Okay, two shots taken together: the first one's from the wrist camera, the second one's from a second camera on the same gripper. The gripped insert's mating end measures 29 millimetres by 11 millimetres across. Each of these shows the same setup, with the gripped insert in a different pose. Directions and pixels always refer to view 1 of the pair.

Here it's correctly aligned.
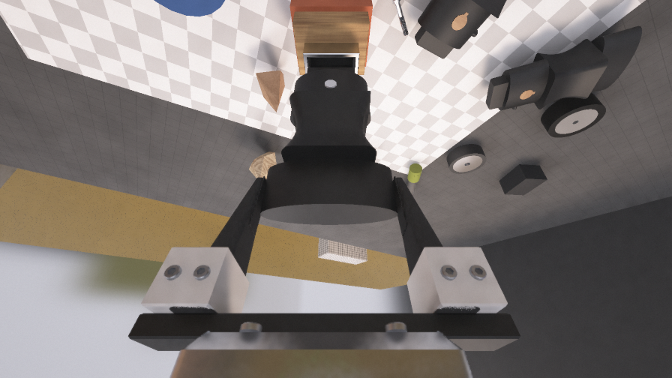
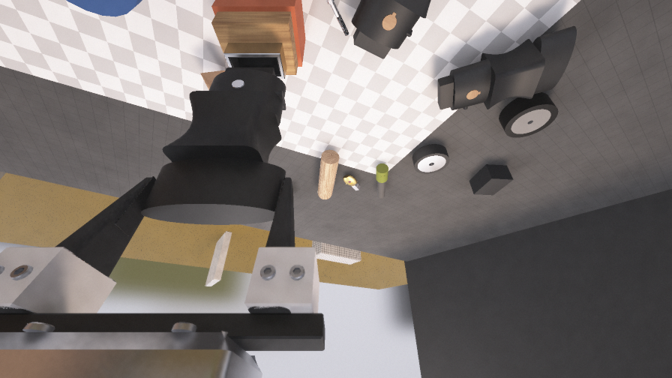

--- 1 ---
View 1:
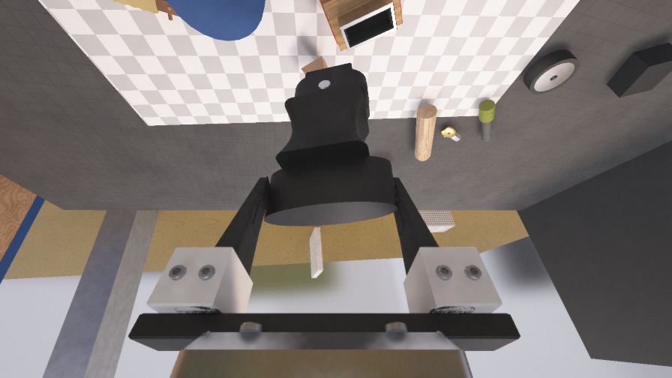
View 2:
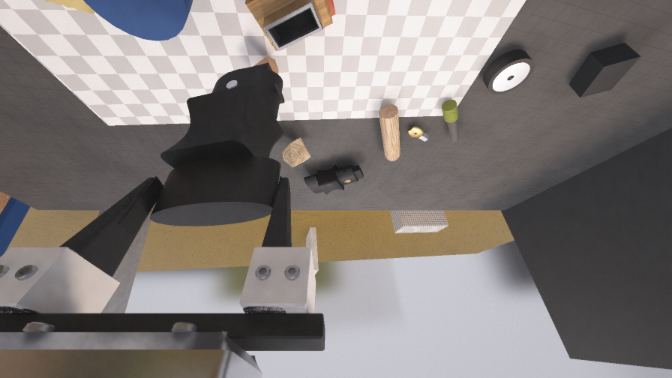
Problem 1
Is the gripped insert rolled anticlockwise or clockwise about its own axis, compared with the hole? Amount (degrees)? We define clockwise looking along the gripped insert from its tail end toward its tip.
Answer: 9 degrees clockwise
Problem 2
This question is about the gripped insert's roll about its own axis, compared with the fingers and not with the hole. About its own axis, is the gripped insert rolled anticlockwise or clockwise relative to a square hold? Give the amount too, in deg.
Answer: 13 degrees anticlockwise
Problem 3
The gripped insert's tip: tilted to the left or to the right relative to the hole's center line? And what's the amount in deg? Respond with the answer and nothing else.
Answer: 5 degrees right
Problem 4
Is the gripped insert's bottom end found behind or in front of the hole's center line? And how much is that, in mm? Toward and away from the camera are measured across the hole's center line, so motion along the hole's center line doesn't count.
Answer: 3.1 mm behind
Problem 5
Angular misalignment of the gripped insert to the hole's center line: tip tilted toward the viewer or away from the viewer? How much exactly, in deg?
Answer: 4 degrees away
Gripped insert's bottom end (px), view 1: [330, 75]
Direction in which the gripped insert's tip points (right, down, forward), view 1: [0.00, -0.85, 0.52]
